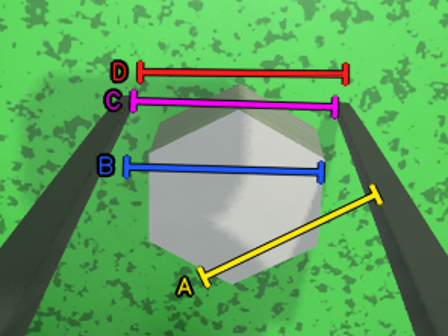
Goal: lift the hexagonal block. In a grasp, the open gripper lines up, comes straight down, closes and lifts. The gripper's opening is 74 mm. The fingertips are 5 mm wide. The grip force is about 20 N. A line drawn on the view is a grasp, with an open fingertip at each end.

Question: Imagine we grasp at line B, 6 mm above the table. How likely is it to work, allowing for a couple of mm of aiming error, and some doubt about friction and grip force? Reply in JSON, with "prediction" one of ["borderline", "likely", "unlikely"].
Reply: {"prediction": "likely"}
